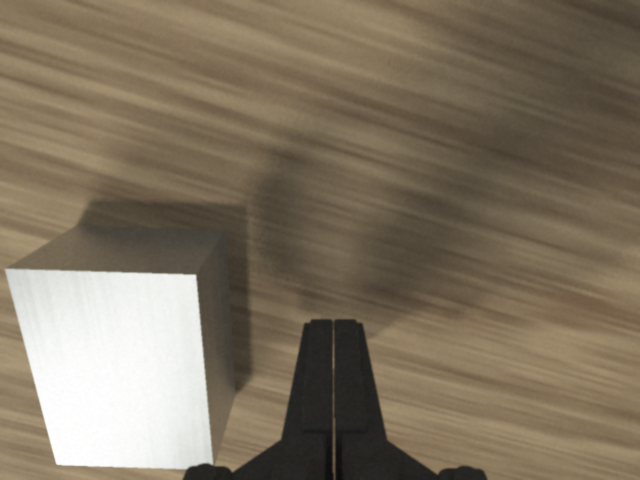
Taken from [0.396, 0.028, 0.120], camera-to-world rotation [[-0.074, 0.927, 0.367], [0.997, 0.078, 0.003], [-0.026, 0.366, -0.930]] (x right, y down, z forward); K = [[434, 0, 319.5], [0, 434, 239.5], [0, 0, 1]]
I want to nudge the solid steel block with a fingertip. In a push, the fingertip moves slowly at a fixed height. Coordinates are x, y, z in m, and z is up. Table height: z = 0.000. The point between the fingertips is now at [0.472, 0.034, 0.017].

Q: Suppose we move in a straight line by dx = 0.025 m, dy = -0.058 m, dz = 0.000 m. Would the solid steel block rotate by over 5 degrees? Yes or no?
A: Yes

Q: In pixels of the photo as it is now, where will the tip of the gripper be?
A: [136, 410]

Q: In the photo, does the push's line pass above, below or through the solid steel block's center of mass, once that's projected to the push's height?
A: Below it

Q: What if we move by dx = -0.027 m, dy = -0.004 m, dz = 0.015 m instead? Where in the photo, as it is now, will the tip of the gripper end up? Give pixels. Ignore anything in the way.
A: [326, 297]

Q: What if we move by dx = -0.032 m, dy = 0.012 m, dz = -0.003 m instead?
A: [387, 252]

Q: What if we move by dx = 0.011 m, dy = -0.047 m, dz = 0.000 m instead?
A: [170, 375]
